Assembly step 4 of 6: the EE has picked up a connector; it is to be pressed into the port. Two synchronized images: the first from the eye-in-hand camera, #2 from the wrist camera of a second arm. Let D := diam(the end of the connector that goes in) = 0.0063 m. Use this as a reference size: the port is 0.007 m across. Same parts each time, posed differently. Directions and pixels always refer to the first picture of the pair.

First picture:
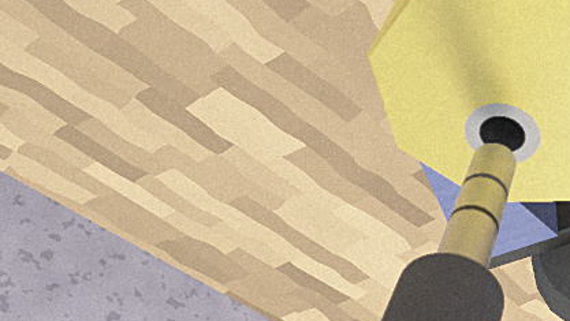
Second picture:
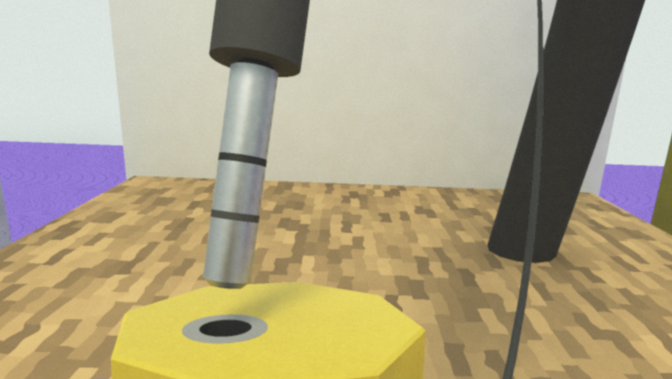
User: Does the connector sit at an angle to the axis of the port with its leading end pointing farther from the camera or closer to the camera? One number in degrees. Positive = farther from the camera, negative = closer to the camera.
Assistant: +9
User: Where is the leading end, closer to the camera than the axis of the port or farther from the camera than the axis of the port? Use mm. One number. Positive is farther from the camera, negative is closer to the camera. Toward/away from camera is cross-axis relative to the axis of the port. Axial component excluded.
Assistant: -0.1

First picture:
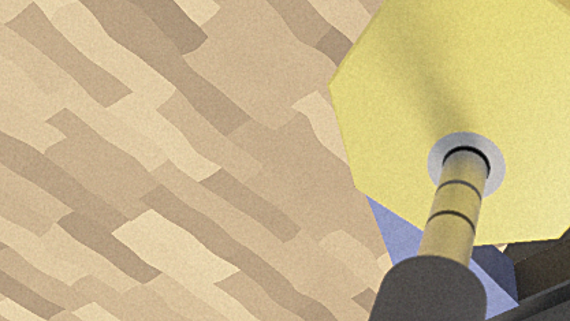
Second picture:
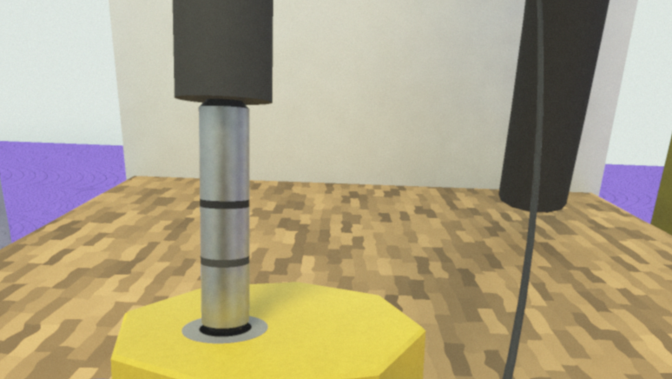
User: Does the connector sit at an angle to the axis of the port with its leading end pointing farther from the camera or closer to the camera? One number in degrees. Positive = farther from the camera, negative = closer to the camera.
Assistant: 0
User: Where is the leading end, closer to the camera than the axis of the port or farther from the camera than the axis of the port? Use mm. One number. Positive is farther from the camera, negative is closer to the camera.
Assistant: 0.0

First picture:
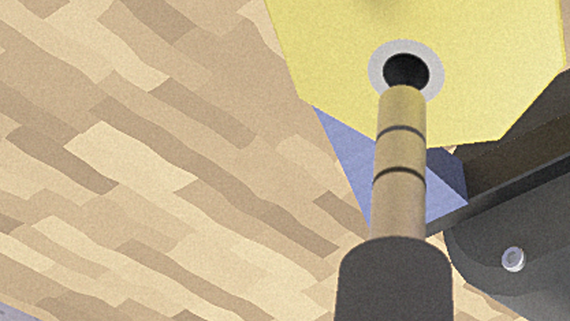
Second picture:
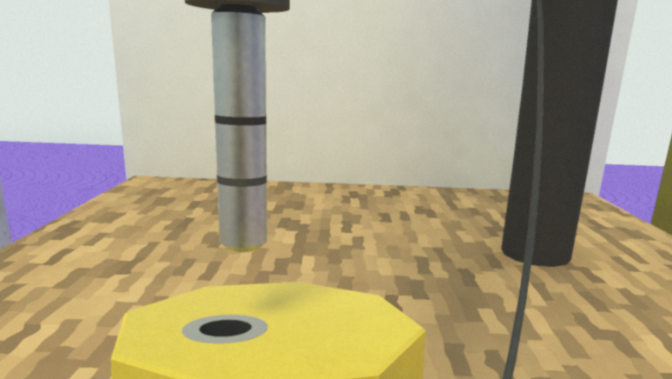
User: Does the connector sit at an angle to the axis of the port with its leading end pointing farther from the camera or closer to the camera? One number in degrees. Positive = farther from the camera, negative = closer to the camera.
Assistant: -5
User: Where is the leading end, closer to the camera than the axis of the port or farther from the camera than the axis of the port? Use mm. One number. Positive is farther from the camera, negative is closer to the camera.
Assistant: -2.5

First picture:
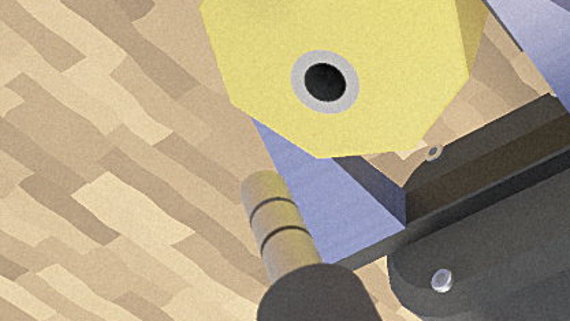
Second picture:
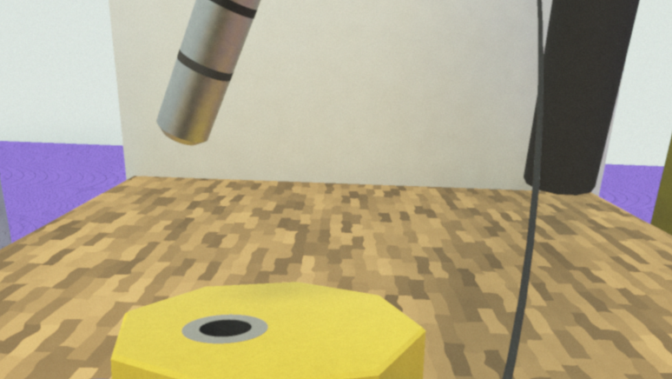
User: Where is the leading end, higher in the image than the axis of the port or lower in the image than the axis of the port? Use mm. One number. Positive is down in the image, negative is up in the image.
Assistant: +5.0
